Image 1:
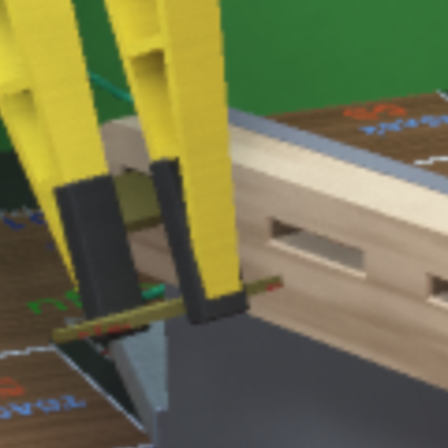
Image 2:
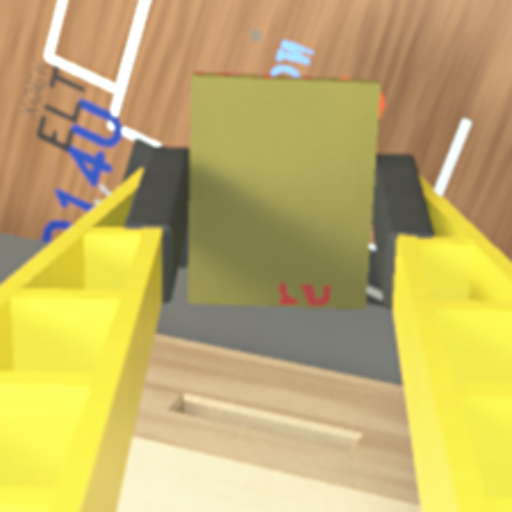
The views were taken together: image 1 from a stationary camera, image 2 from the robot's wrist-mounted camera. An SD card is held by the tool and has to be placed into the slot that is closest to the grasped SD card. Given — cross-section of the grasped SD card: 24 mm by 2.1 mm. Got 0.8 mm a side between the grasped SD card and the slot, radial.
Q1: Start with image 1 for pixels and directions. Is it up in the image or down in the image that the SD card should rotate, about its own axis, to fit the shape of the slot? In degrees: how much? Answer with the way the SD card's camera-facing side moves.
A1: 21° down
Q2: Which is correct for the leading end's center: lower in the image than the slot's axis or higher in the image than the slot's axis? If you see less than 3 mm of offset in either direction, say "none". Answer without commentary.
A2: Lower
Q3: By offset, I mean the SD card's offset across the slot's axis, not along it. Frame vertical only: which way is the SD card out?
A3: Toward the bottom
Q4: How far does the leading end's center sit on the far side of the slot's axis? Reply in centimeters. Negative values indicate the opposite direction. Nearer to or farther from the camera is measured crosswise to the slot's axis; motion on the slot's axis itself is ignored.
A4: 0.14
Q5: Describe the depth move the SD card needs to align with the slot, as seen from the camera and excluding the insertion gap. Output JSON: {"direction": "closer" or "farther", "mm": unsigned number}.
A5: {"direction": "closer", "mm": 1.4}
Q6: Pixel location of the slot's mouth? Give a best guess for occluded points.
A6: (314, 246)
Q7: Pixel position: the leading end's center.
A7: (242, 289)
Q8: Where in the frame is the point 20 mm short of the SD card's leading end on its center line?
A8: (148, 314)
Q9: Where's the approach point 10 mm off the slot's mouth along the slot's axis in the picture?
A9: (268, 259)
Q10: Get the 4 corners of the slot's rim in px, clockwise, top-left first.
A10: (267, 220), (362, 253), (362, 274), (268, 240)
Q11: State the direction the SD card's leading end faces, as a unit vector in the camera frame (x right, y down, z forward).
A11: [0.81, -0.24, 0.53]
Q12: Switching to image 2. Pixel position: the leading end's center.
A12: (276, 304)
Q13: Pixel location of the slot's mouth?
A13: (264, 421)
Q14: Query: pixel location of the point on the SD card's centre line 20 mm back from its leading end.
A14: (282, 165)
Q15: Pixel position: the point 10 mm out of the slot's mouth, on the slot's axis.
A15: (265, 356)
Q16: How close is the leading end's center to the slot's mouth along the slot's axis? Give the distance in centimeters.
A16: 1.59 cm
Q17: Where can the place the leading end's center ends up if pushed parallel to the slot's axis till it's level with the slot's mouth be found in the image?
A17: (273, 407)
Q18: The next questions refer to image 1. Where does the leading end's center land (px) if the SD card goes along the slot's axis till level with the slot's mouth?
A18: (315, 269)
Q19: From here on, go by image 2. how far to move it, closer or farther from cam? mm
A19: closer, 3.8 mm
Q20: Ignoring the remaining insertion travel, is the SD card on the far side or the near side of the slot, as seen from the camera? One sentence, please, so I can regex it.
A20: It is on the far side.
